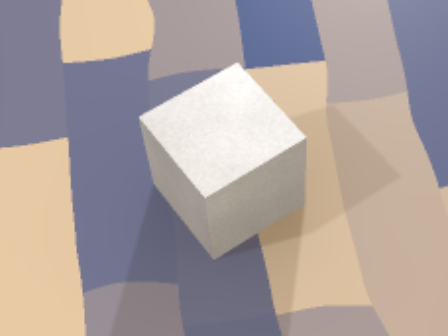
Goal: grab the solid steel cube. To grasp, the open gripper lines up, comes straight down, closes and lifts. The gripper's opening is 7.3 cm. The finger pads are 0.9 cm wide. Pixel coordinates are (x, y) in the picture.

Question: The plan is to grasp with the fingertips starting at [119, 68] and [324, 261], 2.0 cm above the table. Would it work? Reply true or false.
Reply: true
